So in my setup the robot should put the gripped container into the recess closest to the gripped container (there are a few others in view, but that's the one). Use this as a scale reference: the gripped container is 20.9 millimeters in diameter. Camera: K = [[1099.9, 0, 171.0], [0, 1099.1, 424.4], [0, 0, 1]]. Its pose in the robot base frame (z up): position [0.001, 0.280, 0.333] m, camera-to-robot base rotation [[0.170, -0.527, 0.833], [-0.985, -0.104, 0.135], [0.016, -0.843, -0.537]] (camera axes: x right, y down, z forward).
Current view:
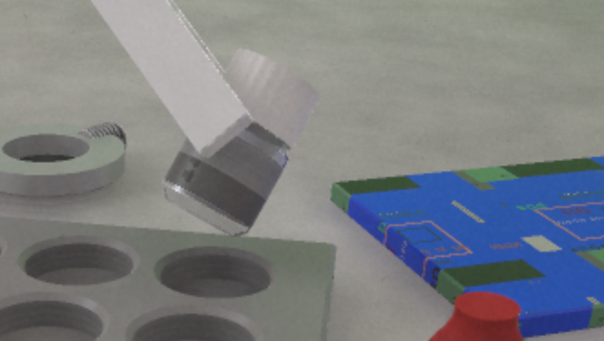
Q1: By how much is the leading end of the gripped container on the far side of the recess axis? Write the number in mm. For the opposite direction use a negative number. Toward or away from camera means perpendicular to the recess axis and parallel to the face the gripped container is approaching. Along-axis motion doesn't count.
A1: 5.0
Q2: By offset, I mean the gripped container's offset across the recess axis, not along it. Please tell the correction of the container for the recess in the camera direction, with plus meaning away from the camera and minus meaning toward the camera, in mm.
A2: -5.0 mm
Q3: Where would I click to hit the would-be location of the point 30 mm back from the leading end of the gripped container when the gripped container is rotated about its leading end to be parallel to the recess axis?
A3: [204, 73]
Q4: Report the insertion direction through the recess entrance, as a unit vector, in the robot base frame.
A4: [0.00, 0.00, -1.00]
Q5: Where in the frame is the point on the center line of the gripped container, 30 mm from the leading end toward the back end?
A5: [270, 88]
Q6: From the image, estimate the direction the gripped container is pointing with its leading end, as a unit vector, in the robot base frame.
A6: [-0.42, 0.41, -0.81]
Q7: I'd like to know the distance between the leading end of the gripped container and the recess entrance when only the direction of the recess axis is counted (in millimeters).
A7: 9.9 mm
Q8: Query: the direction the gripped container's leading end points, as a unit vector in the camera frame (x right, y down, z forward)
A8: [-0.48, 0.86, 0.14]
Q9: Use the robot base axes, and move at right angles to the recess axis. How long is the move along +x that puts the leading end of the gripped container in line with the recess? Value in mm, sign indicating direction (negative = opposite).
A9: -4.5
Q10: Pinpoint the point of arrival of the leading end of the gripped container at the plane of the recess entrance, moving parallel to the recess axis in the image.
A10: [198, 260]
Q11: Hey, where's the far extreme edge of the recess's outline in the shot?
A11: [215, 248]
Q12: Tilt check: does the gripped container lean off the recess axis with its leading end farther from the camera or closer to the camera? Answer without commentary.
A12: closer
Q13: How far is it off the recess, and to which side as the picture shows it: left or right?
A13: 3.7 mm to the left
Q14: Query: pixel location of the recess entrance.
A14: [215, 271]
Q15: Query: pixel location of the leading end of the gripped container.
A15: [200, 217]
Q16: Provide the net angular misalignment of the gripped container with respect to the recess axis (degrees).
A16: 36°
